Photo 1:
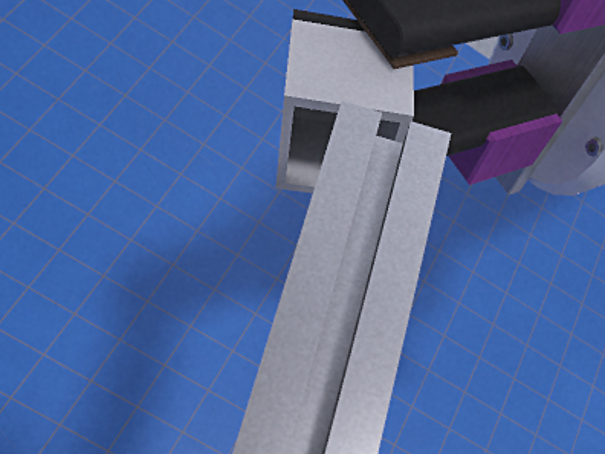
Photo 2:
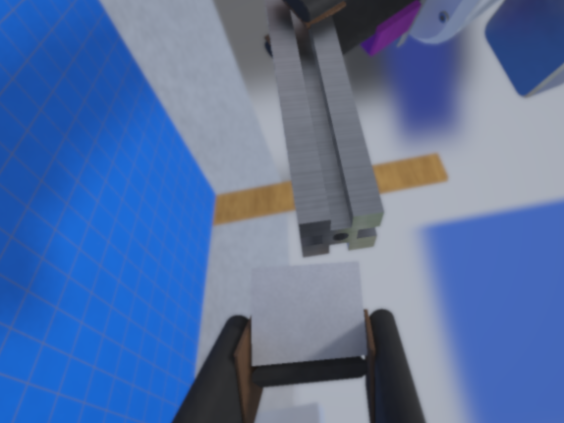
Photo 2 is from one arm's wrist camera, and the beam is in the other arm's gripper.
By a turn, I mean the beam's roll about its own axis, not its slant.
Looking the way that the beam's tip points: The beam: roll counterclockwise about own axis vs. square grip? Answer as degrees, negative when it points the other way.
-6

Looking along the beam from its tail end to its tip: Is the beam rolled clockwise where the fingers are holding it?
yes

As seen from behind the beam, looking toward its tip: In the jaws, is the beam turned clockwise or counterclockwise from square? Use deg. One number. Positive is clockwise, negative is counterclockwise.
6

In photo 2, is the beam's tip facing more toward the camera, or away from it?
toward

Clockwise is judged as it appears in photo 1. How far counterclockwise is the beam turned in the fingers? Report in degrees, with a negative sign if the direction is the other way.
-6
